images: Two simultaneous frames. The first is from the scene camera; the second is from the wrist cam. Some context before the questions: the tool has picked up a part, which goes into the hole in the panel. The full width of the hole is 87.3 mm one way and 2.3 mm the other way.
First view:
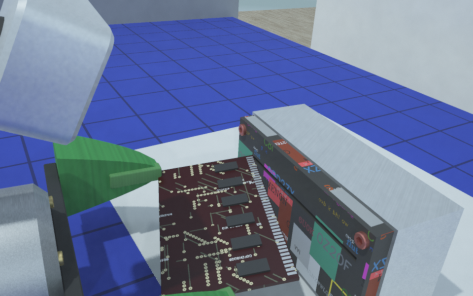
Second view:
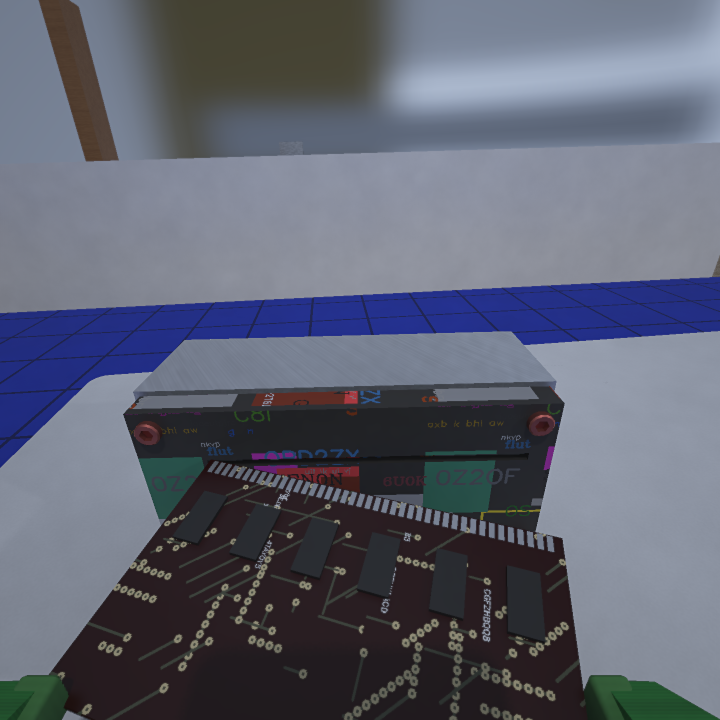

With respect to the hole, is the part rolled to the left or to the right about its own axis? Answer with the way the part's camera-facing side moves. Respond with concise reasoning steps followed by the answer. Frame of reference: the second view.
Across its leading end, its midline runs from (218, 462) to (551, 537)
Matched to the hole, that would run from (219, 465) to (552, 534)
So it's rolled about 2° to the right
Answer: right
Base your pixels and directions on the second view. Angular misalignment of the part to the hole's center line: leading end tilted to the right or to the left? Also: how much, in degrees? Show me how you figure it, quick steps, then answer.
Leading end at (368, 496)
30 mm back along its center line: (326, 630)
If it were straight, that would be at (371, 623)
The difference has a component of 46.2 px to the left
At about 5.57 px/mm, that's 46.2 / 5.57 = 8.3 mm
Its tail end leans asin(8.3 / 30) = 16° that way, so its leading end points to the right
Answer: right, 16°
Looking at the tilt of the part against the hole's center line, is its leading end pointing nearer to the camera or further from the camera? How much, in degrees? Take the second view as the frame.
nearer, 9°
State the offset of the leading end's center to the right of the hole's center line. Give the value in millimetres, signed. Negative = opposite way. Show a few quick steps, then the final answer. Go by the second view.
Leading end at (368, 496), hole at (367, 460)
Gap along the axis ≈ 13.3 mm
Pushed straight in, it lands at (367, 459)
Its miss has a component of 0.0 px to the right
Scale that way ≈ 3.67 px/mm
Offset = 0.0 / 3.67 = 0.0 mm
Answer: 0.0
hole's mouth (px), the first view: (295, 200)
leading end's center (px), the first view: (271, 206)
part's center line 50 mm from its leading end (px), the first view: (164, 225)
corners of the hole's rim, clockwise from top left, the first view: (254, 156), (354, 255), (353, 259), (254, 160)
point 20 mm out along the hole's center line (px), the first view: (259, 209)
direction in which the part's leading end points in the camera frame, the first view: [0.98, -0.16, 0.11]
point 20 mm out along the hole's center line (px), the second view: (368, 518)
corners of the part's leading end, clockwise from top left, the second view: (218, 460), (552, 535), (550, 539), (219, 464)
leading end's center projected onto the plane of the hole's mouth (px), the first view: (296, 199)
